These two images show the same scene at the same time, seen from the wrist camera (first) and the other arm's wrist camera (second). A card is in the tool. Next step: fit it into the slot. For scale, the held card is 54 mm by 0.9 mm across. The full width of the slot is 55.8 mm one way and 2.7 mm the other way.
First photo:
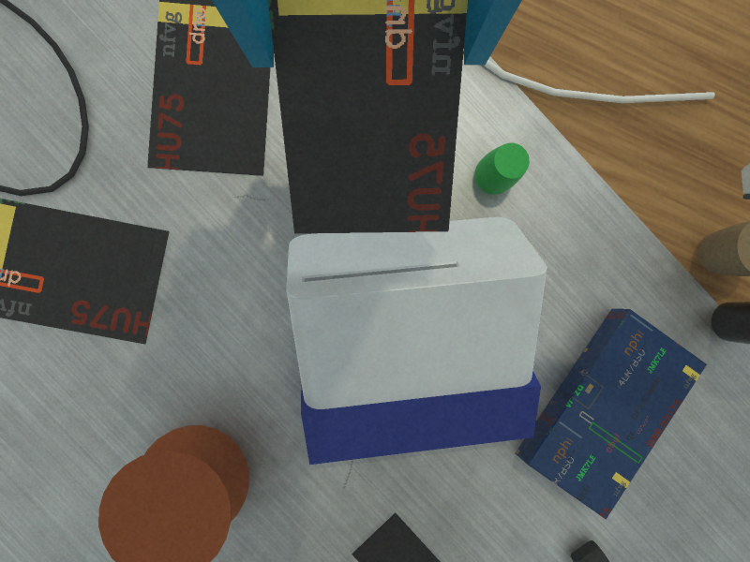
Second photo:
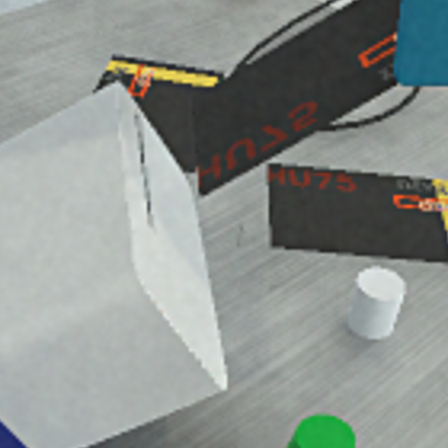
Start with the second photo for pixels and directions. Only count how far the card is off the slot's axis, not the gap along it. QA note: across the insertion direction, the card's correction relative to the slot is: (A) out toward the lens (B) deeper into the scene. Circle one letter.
A
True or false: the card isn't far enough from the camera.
False
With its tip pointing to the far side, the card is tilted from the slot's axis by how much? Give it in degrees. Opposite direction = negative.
+4
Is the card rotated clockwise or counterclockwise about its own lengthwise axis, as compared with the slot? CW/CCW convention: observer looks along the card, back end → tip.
clockwise
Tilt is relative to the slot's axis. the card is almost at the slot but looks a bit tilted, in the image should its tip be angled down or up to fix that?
its tip should be angled up.
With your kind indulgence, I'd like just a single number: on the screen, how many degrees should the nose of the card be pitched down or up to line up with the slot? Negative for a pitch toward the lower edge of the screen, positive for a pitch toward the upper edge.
+3°
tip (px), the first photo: (371, 232)
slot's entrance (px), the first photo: (380, 271)
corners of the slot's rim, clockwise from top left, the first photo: (303, 277), (455, 262), (457, 265), (303, 281)
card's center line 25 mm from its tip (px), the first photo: (370, 166)
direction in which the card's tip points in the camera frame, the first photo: [0.01, 0.80, 0.60]
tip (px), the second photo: (195, 144)
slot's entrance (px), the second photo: (145, 166)
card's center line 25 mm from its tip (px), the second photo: (273, 98)
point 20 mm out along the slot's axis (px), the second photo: (209, 133)
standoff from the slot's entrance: 14.8 mm
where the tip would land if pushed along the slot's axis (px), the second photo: (148, 168)
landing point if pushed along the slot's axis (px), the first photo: (373, 268)
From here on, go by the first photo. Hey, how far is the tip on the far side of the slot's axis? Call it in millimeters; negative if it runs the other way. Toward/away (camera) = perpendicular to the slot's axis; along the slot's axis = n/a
+2.3
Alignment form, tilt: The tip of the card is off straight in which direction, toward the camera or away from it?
The tip is off straight by 4° away from the camera.
